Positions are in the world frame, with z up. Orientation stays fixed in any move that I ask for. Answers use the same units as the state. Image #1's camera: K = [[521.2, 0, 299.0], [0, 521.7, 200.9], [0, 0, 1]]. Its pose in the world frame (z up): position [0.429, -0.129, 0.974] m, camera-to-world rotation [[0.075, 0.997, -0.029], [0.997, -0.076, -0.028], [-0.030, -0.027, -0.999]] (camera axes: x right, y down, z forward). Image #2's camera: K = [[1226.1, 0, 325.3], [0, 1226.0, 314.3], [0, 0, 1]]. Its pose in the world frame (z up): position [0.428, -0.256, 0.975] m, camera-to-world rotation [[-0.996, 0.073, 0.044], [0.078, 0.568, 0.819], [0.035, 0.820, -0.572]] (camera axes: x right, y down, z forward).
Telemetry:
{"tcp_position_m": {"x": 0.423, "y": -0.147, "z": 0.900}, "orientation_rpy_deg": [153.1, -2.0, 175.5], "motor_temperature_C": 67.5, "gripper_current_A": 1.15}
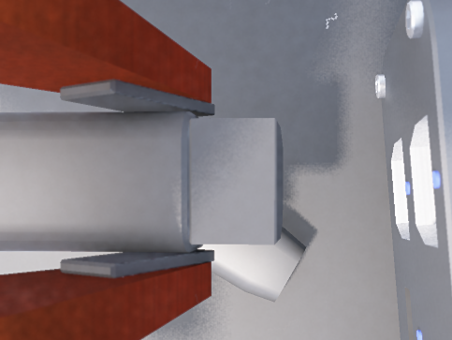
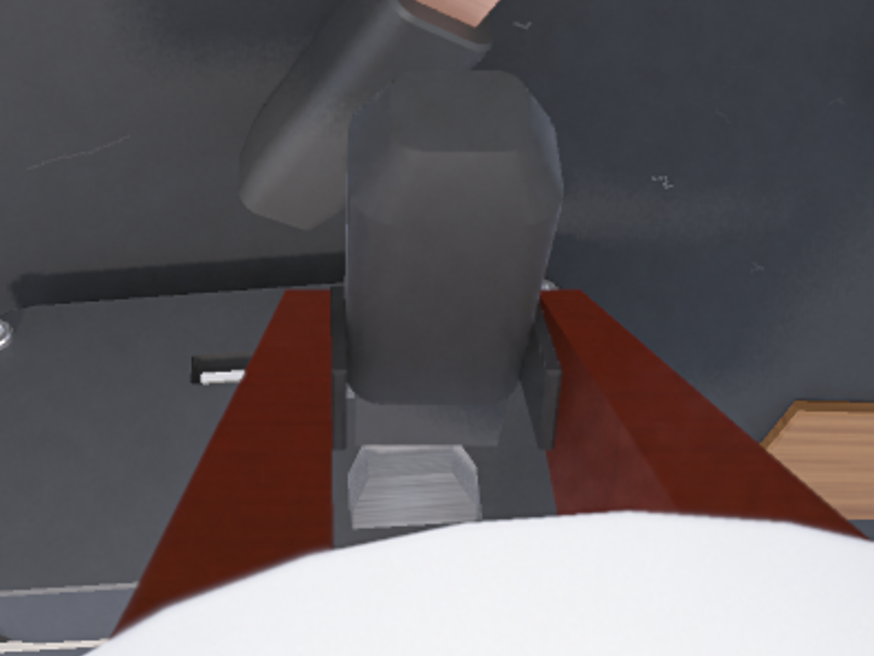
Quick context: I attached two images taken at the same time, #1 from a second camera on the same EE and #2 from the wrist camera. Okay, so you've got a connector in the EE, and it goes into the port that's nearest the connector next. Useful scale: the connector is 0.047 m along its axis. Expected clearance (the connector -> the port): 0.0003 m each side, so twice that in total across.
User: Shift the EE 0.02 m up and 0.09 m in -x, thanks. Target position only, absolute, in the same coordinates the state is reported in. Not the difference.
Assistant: {"x": 0.333, "y": -0.147, "z": 0.920}

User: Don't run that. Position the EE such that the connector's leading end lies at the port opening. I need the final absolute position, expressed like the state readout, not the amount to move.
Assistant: {"x": 0.425, "y": -0.128, "z": 0.900}
